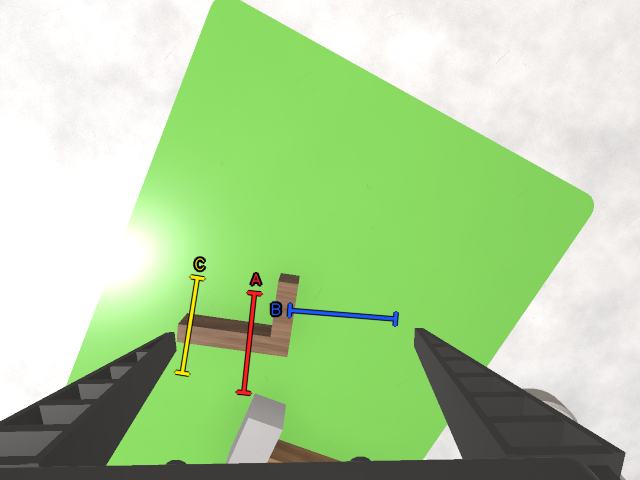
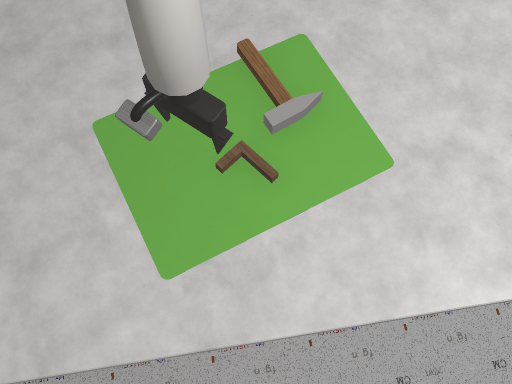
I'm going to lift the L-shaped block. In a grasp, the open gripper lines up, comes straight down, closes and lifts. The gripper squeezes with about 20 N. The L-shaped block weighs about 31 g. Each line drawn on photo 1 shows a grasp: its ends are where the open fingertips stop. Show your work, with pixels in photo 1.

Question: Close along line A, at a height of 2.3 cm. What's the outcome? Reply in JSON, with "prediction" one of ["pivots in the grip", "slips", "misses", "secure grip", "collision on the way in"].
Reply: Open fingertips: [243, 392] and [254, 293]
Way in: clear.
Between the pads: nothing. They close 0.2 cm short of it.
Answer: {"prediction": "misses"}
